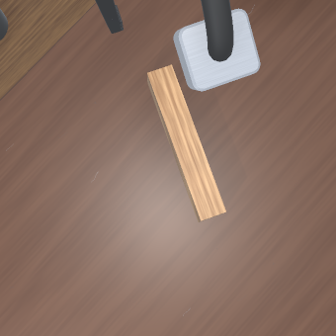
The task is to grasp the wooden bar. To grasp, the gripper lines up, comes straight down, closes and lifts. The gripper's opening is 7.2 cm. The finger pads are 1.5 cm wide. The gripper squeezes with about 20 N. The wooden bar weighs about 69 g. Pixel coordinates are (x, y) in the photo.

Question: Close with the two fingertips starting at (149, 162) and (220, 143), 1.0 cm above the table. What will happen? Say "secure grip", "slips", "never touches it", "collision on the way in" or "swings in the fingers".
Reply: secure grip
